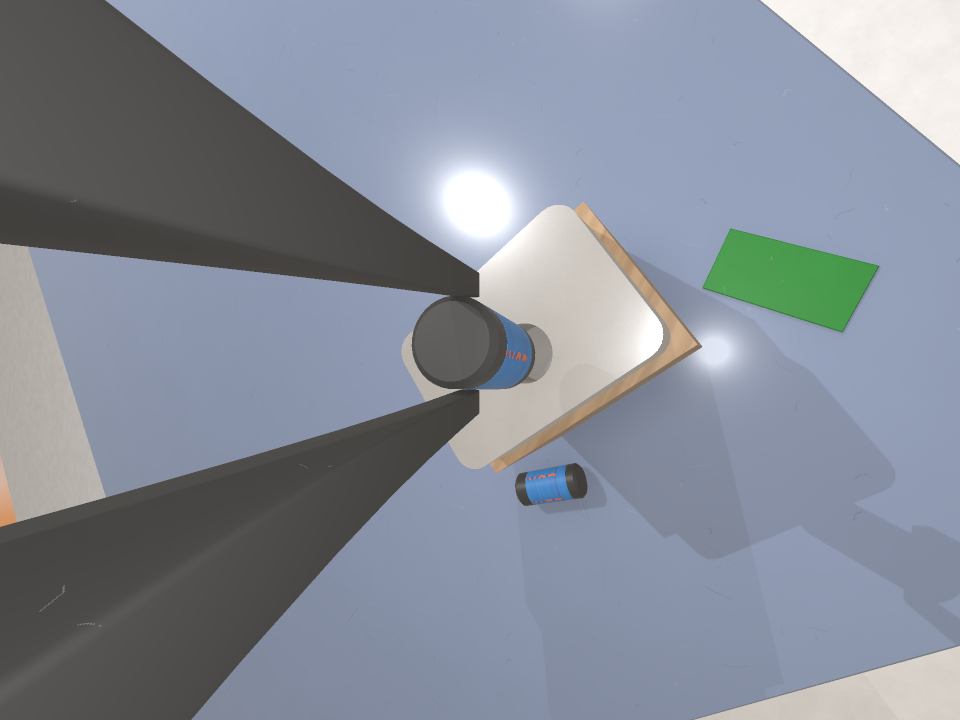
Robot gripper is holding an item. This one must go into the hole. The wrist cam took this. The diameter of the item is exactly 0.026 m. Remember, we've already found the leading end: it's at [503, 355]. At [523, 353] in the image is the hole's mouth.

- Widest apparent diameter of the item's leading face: 57 px
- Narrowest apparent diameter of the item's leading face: 54 px

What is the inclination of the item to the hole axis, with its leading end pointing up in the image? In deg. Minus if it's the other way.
-4.7
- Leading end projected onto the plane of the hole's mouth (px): [532, 354]

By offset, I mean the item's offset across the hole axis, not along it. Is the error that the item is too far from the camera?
No

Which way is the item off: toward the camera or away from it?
Toward the camera, 4.4 mm.

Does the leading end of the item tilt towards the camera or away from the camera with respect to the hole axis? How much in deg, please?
Away, 9.9 degrees
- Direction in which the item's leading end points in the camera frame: [0.32, 0.07, 0.94]
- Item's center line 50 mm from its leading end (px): [453, 341]
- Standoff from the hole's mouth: 30.7 mm
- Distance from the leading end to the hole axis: 4.5 mm
